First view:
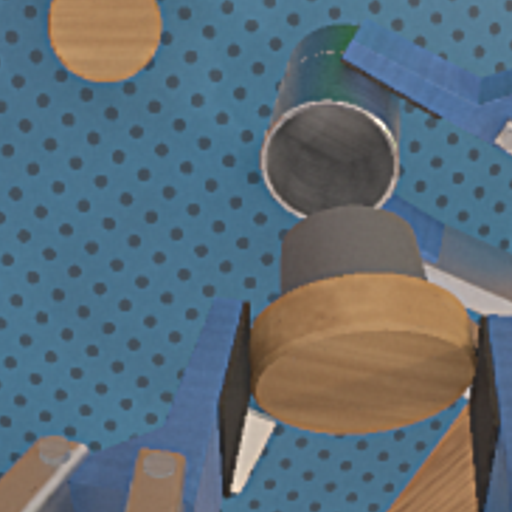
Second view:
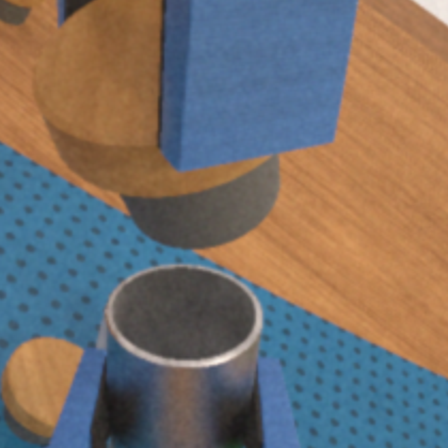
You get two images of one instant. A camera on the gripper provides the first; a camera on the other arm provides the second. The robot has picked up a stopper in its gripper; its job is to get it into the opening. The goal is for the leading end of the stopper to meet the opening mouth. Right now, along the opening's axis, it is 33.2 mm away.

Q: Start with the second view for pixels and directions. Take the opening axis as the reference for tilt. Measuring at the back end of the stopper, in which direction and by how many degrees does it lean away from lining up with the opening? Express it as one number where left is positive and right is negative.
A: +13.1°
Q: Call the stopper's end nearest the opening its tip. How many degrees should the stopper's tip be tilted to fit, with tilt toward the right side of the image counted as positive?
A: -13.1°
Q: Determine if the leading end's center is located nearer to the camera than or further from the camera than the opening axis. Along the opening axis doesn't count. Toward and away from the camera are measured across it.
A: Nearer
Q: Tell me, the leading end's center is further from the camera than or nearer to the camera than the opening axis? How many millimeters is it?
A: Nearer, 5.8 mm
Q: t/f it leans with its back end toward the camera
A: true
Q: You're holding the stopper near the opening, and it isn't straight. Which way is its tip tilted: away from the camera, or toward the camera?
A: away
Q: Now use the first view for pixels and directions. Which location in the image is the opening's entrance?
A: x=329, y=165
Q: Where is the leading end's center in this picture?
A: x=348, y=248
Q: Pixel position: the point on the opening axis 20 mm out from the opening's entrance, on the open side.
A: x=322, y=209
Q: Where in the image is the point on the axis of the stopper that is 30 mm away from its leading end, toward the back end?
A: x=364, y=380
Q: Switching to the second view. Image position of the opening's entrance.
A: x=184, y=310
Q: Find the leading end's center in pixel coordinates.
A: x=202, y=187
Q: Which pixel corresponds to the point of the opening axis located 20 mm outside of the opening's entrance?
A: x=188, y=230
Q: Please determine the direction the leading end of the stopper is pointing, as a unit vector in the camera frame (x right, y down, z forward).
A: [0.20, 0.77, 0.60]
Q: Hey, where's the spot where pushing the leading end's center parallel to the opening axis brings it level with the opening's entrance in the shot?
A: x=193, y=329
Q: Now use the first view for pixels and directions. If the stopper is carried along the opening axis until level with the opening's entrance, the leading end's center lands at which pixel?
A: x=356, y=170
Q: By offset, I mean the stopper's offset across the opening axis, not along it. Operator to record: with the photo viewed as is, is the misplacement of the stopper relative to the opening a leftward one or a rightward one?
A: Rightward
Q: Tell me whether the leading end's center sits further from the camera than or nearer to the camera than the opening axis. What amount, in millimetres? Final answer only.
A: Further, 0.3 mm
